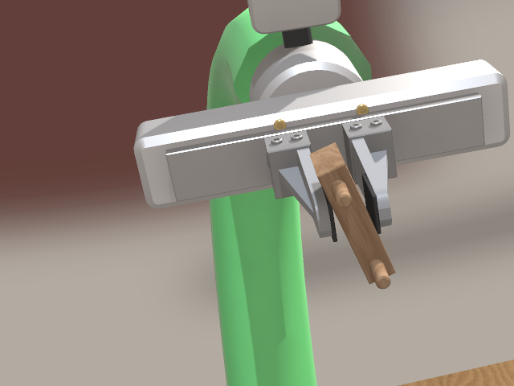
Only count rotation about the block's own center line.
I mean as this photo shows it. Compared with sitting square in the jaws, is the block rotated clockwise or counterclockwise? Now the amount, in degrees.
15.8° counterclockwise
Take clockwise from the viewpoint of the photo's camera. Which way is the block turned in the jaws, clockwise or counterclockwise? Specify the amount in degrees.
15.8° counterclockwise
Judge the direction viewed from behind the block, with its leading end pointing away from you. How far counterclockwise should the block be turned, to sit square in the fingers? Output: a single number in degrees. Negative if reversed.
15.8
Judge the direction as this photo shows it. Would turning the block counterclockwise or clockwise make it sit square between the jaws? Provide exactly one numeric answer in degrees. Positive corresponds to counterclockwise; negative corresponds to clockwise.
-15.8
